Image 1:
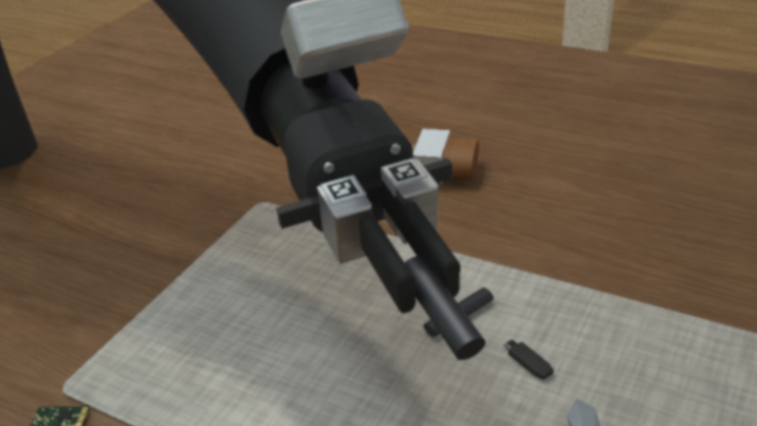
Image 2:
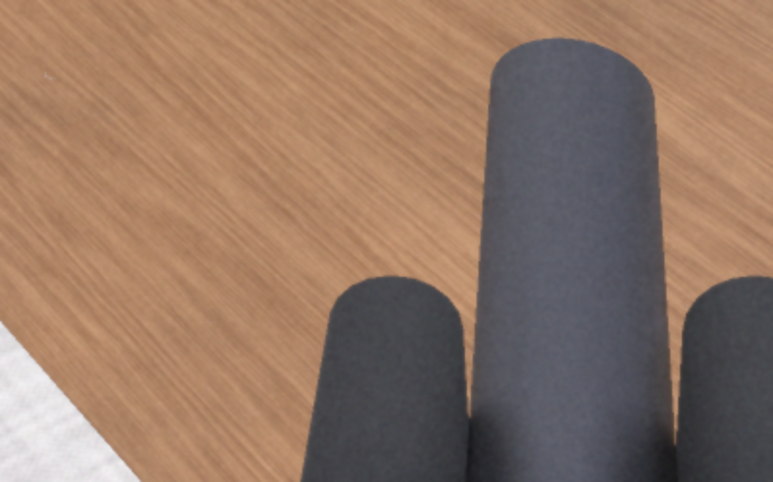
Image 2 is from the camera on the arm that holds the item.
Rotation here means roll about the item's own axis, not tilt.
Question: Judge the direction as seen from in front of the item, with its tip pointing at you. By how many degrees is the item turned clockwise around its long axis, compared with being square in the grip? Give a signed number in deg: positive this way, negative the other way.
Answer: -18
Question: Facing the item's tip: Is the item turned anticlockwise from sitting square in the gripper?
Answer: yes
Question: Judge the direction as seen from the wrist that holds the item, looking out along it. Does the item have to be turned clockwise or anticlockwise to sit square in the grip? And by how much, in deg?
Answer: anticlockwise, 18°
